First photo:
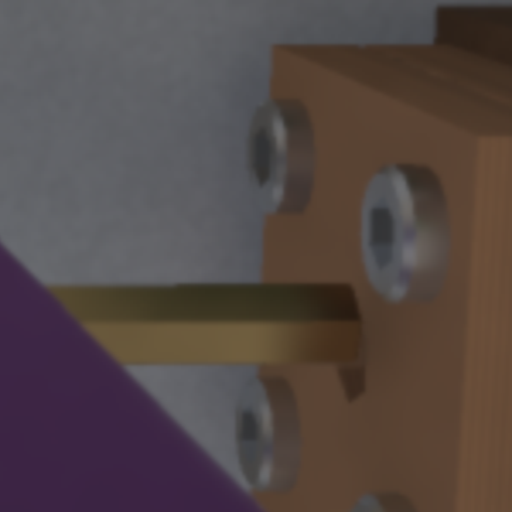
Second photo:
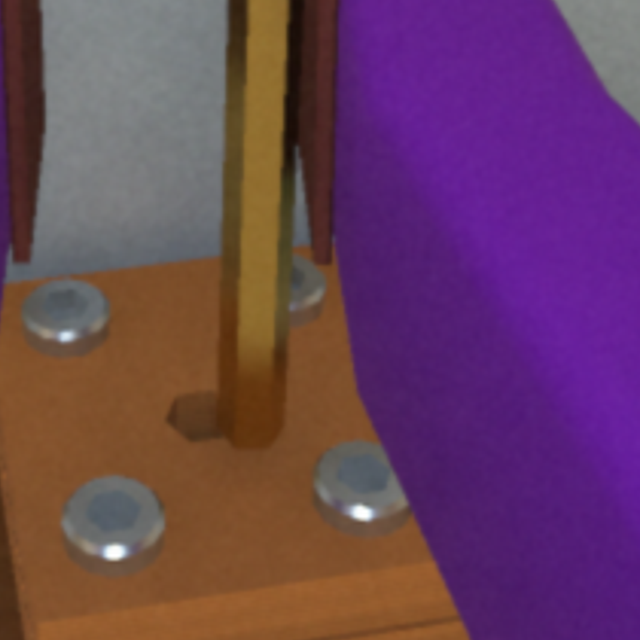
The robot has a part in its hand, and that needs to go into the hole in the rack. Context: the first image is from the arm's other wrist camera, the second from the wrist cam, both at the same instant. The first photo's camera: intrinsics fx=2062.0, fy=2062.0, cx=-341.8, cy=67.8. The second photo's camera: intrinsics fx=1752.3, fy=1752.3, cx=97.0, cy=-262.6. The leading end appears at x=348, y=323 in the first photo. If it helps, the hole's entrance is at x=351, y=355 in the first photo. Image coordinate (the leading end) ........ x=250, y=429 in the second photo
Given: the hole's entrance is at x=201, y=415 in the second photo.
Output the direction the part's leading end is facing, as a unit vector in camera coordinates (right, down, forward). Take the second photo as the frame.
[0.01, 0.91, 0.41]
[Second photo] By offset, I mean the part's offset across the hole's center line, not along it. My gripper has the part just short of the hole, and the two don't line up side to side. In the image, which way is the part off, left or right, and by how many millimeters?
Right, 3.2 mm
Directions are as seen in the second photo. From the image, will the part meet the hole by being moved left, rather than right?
Yes
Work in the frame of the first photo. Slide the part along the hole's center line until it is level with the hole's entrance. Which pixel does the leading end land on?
x=375, y=323
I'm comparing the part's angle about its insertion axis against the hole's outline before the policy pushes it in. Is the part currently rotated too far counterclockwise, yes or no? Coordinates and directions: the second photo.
No.
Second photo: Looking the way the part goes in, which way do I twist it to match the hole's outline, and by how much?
Counterclockwise, 12°
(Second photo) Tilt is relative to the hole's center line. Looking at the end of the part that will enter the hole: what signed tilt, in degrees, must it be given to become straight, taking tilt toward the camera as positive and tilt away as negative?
2°
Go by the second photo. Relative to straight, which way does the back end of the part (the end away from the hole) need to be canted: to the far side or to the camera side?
Far side
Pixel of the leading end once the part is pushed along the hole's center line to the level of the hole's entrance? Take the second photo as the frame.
x=250, y=444
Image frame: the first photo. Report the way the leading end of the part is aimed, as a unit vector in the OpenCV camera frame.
[1.00, 0.00, 0.04]
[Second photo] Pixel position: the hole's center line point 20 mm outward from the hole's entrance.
x=203, y=162
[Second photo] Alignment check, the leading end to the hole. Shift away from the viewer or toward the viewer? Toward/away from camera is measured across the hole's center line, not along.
away
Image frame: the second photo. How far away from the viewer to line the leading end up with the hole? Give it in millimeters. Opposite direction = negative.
2.4
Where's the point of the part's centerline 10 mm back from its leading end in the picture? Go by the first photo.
x=145, y=325
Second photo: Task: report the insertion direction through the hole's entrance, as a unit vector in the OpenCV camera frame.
[0.02, 0.93, 0.37]
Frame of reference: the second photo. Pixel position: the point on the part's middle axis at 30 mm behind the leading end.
x=264, y=36
